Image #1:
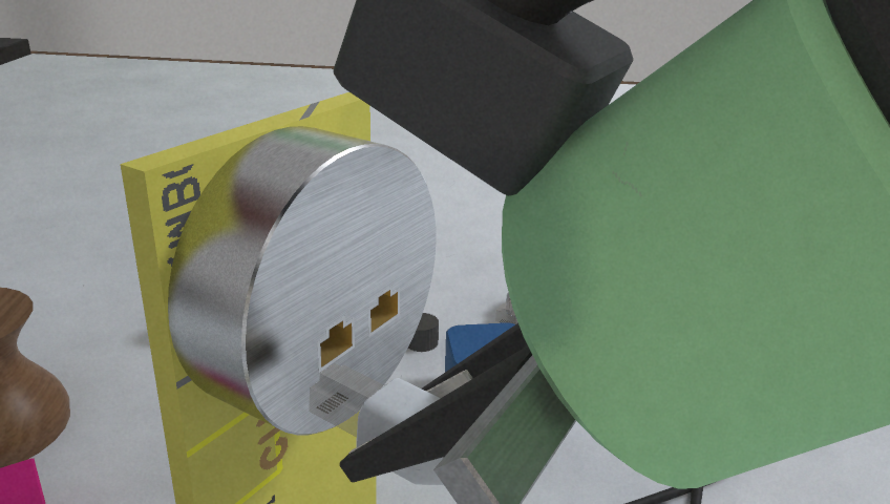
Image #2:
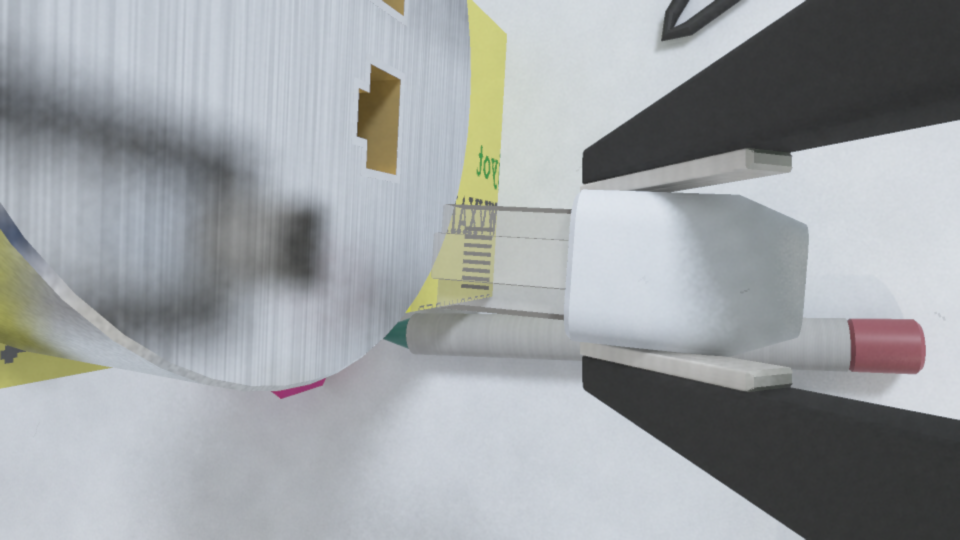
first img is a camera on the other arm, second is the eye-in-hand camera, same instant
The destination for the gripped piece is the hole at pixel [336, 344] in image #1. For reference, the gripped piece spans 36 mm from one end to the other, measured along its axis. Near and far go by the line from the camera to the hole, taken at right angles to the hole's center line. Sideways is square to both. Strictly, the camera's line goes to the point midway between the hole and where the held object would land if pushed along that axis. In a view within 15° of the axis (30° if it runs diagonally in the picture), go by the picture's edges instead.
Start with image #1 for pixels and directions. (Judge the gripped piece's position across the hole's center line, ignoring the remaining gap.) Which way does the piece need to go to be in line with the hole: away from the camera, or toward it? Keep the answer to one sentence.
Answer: It needs to go away from the camera.
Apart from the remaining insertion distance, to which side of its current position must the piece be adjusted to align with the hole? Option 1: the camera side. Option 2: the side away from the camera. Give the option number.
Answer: 2
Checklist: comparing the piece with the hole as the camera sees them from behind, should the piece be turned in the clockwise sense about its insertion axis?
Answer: No
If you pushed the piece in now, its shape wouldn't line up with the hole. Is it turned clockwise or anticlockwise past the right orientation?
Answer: It's turned clockwise past it.
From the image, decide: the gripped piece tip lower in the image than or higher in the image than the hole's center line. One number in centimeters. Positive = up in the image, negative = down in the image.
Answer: -1.03
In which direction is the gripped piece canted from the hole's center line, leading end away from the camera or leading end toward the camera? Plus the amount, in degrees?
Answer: Toward, 2 deg
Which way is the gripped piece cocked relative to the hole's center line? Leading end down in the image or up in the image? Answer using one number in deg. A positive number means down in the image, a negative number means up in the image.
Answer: -3
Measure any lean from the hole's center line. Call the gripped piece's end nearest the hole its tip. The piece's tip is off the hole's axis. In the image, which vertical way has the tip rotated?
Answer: Up
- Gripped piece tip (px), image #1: (325, 387)
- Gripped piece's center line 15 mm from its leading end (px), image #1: (377, 414)
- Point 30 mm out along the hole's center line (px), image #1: (436, 385)
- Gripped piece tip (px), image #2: (449, 256)
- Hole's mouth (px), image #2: (383, 122)
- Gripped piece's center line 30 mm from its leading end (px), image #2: (725, 275)
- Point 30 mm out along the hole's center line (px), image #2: (634, 116)
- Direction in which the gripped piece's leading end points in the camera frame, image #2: [-0.95, -0.07, 0.31]
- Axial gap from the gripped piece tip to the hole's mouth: 1.00 cm
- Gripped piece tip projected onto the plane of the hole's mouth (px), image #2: (375, 251)
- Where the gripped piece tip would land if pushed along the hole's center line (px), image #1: (293, 372)
